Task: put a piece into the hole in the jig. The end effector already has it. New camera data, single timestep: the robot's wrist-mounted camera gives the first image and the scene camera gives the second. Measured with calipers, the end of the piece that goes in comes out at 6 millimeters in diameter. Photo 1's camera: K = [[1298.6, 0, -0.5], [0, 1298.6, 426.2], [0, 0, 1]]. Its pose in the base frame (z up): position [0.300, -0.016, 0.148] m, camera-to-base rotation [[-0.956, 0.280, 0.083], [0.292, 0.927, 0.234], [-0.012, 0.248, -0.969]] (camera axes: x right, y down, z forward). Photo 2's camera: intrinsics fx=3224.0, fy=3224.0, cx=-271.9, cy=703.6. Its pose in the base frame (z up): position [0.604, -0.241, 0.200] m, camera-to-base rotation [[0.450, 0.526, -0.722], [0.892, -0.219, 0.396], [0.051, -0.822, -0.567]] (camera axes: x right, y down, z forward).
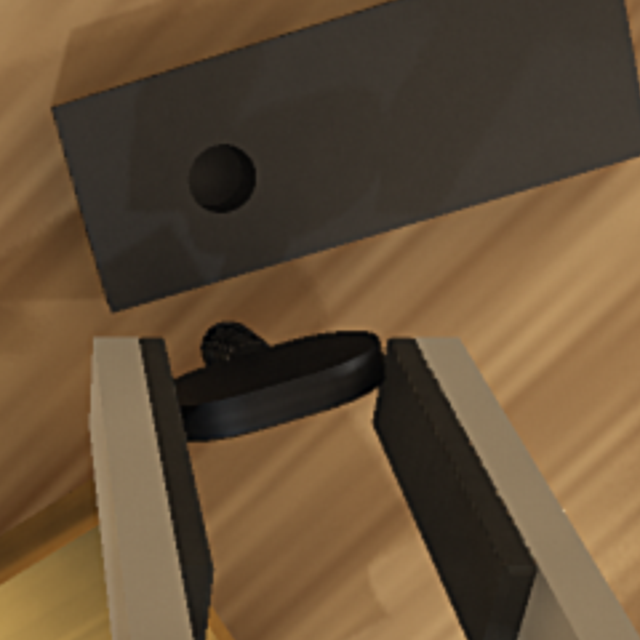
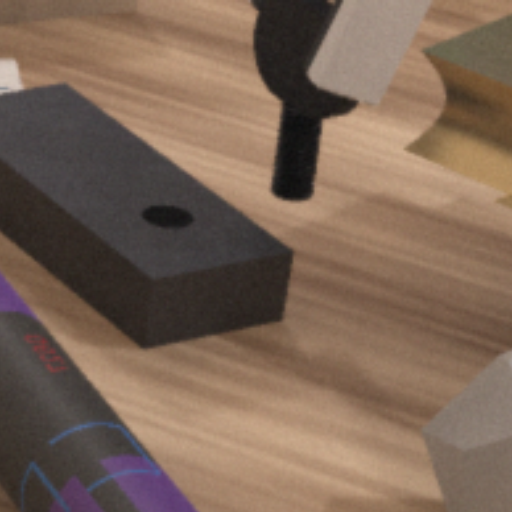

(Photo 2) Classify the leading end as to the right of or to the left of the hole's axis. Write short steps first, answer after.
Leading end at (291, 193), hole at (167, 216)
Gap along the axis ≈ 2.5 mm
Pushed straight in, it lands at (288, 210)
Its miss has a component of 118.7 px right
Scale that way ≈ 7.44 px/mm
Offset = 118.7 / 7.44 = 16.0 mm
=> Right
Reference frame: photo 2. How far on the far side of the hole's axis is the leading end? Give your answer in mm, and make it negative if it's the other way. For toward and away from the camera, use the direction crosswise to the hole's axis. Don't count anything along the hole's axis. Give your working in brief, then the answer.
Leading end at (291, 193), hole at (167, 216)
Gap along the axis ≈ 2.5 mm
Pushed straight in, it lands at (288, 210)
Its miss has a component of 22.3 px to the far side
Scale that way ≈ 3.18 px/mm
Offset = 22.3 / 3.18 = 7.0 mm
=> +7.0
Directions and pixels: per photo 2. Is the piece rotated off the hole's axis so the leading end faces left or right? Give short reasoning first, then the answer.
Leading end at (291, 193)
20 mm back along its center line: (310, 53)
If it were straight, that would be at (314, 55)
The difference has a component of 4.1 px left
At about 7.65 px/mm, that's 4.1 / 7.65 = 0.5 mm
Its tail end leans asin(0.5 / 20) = 1° that way, so its leading end points right
=> Right
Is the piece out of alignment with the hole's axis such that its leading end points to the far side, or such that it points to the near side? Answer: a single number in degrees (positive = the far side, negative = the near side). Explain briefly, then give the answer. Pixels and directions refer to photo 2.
If it were straight, the piece would be seen about 65° from end-on
It's seen about 67° from end-on
Its tail end leans 67 - 65 = 2° to the far side, so its leading end points to the near side
=> -2
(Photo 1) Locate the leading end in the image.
(227, 347)
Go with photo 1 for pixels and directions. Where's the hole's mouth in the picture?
(222, 179)
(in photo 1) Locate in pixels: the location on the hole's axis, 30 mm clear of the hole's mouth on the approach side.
(279, 202)
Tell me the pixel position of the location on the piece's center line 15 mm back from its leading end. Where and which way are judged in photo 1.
(257, 375)
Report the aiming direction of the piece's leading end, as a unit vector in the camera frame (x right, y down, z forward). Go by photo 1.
[-0.02, -0.23, 0.97]
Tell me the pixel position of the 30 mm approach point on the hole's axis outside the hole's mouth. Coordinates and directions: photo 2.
(197, 6)
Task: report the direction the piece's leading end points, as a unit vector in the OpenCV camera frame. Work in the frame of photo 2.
[-0.03, 0.84, 0.54]
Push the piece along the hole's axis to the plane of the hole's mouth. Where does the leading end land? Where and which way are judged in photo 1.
(223, 343)
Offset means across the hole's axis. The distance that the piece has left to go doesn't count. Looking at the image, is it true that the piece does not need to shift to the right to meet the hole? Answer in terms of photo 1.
Yes
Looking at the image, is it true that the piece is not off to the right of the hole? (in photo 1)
No
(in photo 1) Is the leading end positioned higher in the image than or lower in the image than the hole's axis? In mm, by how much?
Lower, 17.4 mm
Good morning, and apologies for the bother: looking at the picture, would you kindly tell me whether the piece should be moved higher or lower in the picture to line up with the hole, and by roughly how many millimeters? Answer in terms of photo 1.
Higher, by 17.4 mm
